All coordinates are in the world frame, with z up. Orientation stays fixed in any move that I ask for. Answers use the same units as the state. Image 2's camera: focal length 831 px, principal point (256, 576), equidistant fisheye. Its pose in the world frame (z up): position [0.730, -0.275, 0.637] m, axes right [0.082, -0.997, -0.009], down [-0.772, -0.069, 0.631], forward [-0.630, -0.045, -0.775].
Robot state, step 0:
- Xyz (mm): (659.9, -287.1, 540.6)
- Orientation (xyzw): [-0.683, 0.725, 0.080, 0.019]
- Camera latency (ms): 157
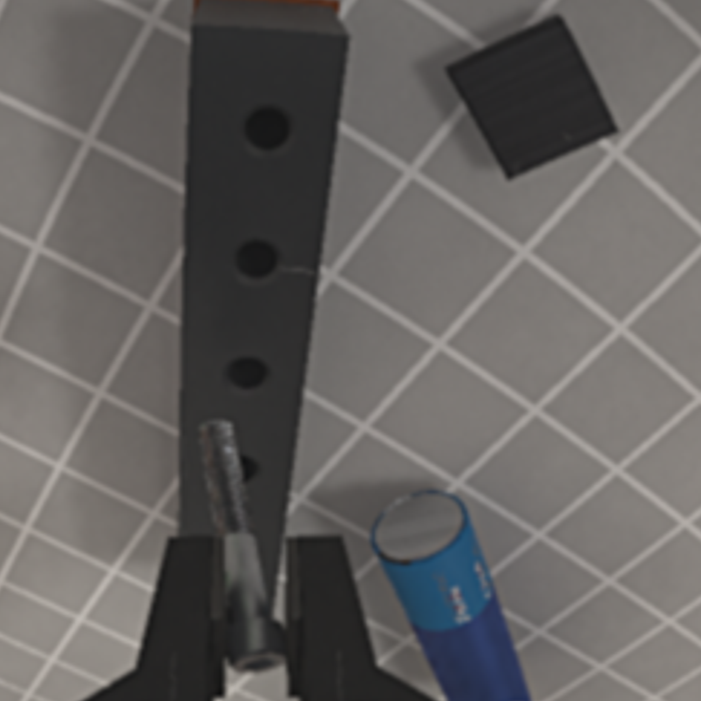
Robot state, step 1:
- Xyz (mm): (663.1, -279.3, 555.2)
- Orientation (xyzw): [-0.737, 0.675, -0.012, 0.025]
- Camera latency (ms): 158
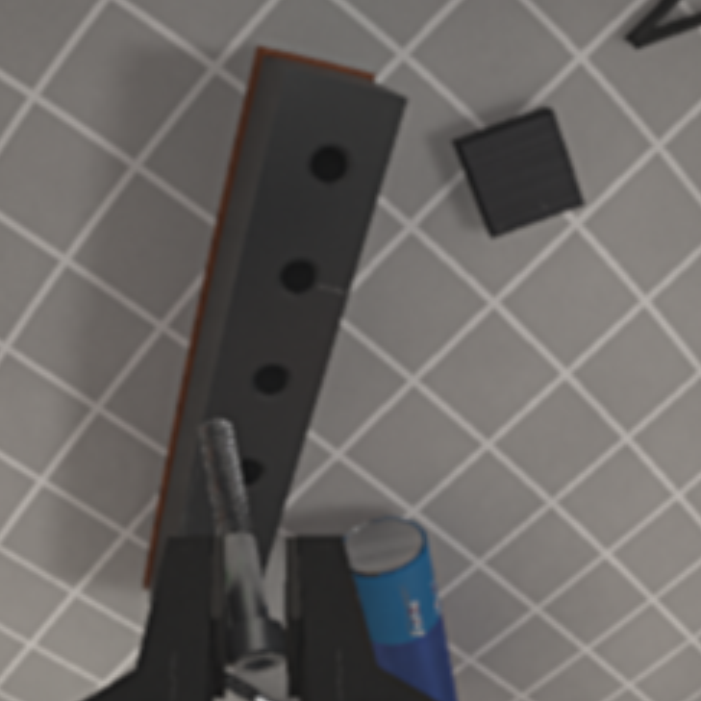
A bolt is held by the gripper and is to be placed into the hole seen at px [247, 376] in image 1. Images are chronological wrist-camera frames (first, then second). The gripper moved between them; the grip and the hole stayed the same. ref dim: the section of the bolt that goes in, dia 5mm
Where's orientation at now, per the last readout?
[-0.737, 0.675, -0.012, 0.025]
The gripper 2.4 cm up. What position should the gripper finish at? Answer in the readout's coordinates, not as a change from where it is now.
(663.1, -279.3, 579.2)
